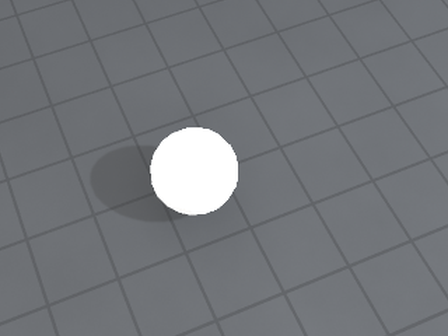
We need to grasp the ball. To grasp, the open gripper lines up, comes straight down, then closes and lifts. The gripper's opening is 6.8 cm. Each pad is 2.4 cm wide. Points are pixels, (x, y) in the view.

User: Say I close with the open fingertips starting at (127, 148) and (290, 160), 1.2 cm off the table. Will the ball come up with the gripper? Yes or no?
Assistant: Yes
